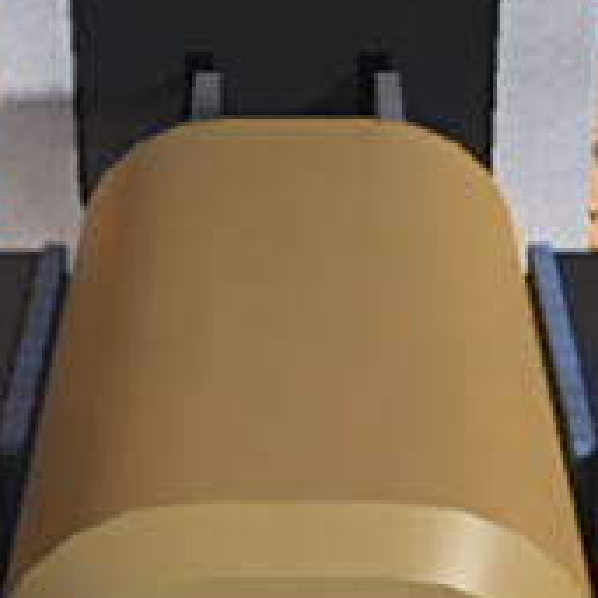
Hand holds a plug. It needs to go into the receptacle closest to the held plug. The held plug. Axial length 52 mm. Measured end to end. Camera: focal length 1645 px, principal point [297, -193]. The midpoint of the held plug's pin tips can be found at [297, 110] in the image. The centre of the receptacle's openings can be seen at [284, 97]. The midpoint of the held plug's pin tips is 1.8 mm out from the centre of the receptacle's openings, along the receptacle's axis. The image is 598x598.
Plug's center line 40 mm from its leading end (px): [297, 541]
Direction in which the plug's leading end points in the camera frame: [0.00, -0.35, 0.94]
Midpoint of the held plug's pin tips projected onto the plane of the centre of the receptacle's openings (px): [297, 97]
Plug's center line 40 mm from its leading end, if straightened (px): [297, 541]
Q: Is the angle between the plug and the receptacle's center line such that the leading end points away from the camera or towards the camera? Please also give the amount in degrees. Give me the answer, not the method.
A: 0°
